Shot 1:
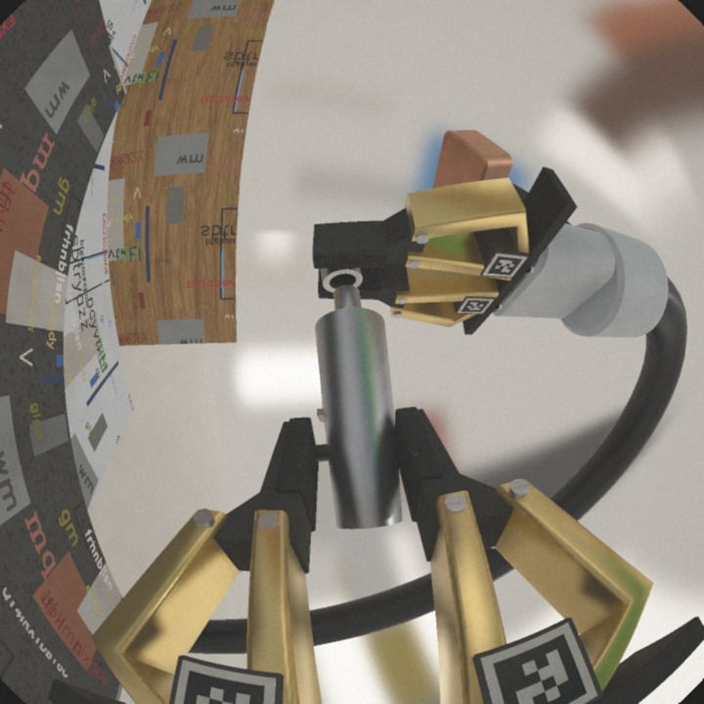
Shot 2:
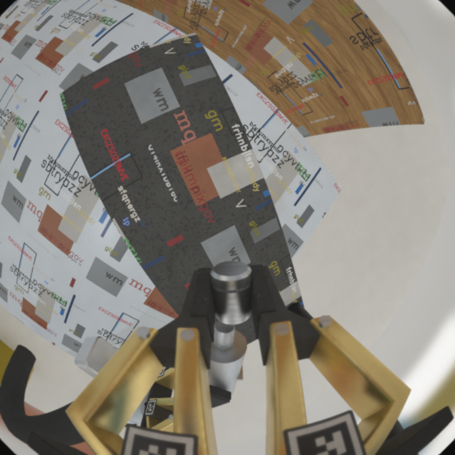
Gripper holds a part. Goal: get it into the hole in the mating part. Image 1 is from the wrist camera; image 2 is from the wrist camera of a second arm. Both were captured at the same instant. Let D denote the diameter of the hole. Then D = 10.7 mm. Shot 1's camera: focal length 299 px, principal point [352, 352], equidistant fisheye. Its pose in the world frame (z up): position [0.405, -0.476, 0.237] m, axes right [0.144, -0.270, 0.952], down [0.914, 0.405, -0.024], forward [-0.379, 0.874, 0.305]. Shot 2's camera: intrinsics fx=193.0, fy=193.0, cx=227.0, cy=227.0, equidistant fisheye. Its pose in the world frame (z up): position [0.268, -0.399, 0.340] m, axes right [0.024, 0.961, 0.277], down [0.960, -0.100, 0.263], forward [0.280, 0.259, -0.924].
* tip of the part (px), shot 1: [346, 292]
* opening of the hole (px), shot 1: [342, 281]
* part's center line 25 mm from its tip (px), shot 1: [352, 348]
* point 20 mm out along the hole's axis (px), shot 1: [350, 323]
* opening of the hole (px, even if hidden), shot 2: [233, 312]
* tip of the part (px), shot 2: [224, 325]
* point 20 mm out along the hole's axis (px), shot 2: [234, 339]
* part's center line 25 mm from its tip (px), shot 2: [223, 352]
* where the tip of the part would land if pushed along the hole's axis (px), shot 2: [223, 313]
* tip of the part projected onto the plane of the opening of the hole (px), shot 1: [343, 275]
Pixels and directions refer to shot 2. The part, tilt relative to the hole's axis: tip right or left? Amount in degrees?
5.4 degrees right
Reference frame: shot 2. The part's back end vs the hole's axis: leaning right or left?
left
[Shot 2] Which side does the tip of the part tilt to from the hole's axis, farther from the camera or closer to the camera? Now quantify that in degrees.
5.0 degrees closer
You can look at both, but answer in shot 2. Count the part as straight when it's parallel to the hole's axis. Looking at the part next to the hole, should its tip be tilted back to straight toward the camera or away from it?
Its tip should be tilted back away from the camera.
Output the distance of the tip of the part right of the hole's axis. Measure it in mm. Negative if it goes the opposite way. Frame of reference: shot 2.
-5
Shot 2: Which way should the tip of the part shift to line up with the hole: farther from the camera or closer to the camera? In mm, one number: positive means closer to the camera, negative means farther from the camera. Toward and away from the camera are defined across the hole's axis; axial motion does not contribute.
0
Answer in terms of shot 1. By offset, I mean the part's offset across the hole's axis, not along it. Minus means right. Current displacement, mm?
-1 mm
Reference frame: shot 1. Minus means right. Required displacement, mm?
1 mm
